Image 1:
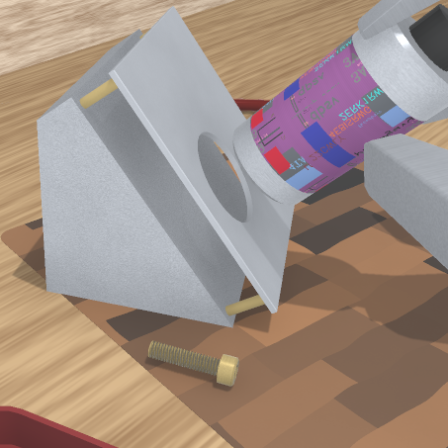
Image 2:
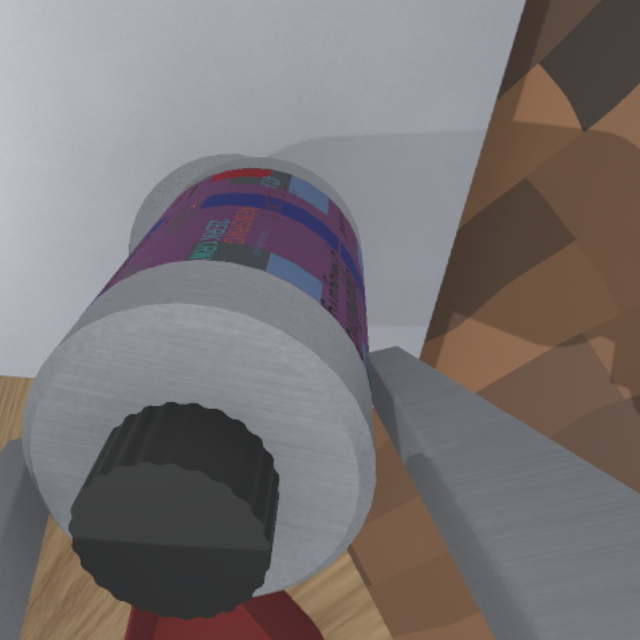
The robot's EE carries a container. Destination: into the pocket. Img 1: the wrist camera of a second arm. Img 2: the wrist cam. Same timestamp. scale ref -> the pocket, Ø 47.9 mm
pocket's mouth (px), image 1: [226, 176]
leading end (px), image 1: [264, 166]
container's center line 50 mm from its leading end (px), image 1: [358, 99]
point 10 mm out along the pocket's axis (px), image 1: [244, 167]
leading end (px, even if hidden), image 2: [257, 261]
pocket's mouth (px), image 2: [225, 256]
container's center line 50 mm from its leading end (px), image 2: [224, 365]
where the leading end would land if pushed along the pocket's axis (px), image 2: [250, 240]
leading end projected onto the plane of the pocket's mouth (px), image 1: [233, 181]
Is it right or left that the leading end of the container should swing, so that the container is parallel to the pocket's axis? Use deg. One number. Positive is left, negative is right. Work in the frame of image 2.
+12
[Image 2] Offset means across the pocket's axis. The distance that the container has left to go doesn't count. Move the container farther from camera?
Yes
